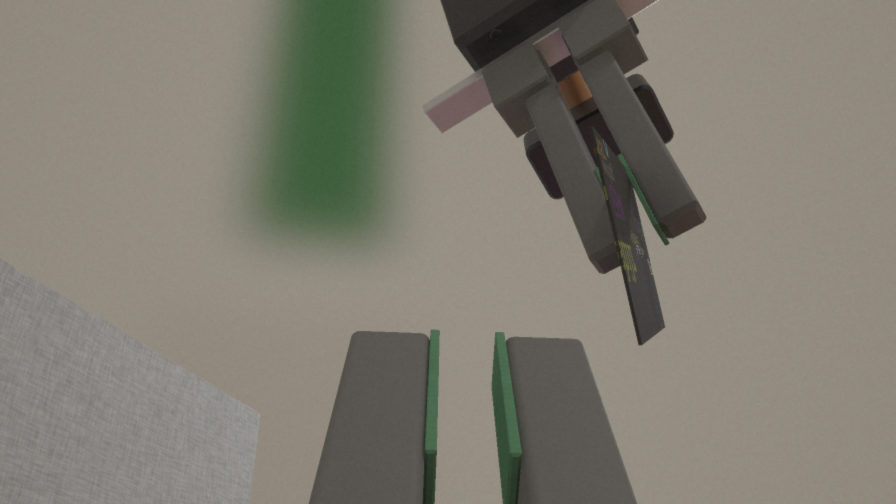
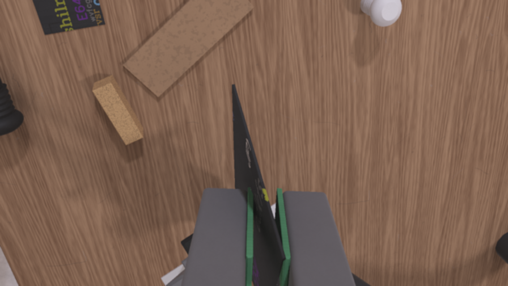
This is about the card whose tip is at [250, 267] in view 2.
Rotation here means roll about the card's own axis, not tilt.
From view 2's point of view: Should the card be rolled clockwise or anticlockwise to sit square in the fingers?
Clockwise
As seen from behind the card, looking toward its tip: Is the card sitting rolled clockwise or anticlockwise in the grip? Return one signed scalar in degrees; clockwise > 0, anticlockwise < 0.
-15
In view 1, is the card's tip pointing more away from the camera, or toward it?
Toward
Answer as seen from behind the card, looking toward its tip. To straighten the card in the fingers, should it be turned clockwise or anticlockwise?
Clockwise
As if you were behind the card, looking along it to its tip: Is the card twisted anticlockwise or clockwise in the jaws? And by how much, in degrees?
Anticlockwise, 15 degrees
